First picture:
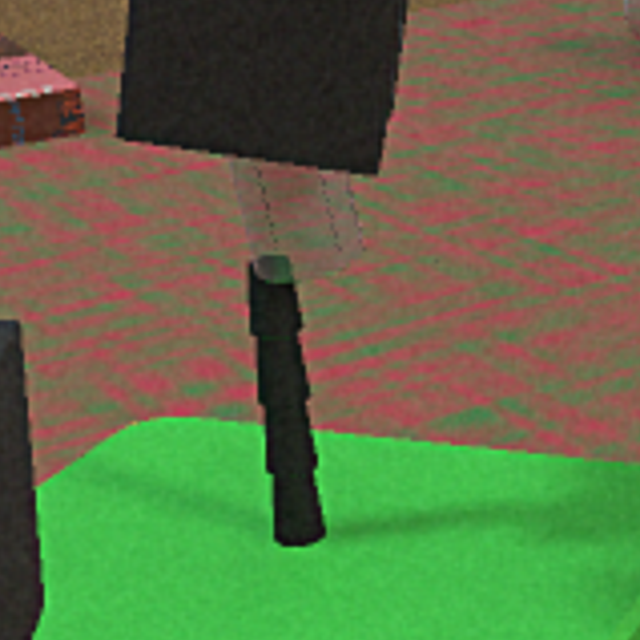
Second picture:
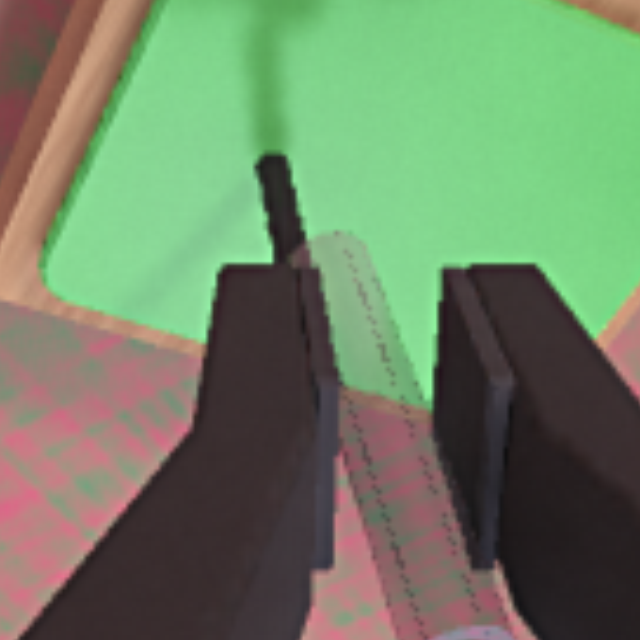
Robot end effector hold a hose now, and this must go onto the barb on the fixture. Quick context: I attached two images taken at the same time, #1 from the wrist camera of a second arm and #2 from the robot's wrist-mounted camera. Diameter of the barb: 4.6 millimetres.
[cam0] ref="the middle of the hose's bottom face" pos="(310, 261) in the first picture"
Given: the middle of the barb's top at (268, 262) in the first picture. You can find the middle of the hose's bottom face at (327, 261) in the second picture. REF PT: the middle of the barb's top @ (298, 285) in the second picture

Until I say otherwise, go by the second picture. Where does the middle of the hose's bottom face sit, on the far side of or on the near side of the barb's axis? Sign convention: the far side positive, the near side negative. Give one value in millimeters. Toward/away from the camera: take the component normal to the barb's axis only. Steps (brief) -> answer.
The second picture: leading end at (327, 261), barb at (298, 285)
The first picture: leading end at (310, 261), barb at (268, 262)
Let g be the gap along the axis, d the offset away from the second picture's camera, and s the offset to the right in the second picture
s ≈ 3.7 mm
In the second picture it looks -1.9 mm out along the axis: 0.62 g + 0.78 d - 0.02 s = -1.9
In the first picture it looks -0.3 mm out along the axis: 0.95 g - 0.03 d - 0.3 s = -0.3
Solving: g = 0.8 mm, d = -2.9 mm
=> -2.9
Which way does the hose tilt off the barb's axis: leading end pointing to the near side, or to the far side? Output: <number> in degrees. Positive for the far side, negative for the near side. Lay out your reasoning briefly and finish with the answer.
If it were straight, the hose would be seen about 38° from end-on
It's seen about 45° from end-on
Its back end leans 45 - 38 = 7° to the far side, so its leading end points to the near side
=> -7
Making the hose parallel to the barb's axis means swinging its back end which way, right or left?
left
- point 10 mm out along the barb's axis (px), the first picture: (255, 144)
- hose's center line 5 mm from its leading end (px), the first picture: (296, 204)
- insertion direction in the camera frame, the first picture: [0.08, 0.95, 0.31]
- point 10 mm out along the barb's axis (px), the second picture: (311, 344)
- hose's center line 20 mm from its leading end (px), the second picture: (374, 400)
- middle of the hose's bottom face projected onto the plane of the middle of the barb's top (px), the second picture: (326, 257)
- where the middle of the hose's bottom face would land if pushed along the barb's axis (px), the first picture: (311, 269)
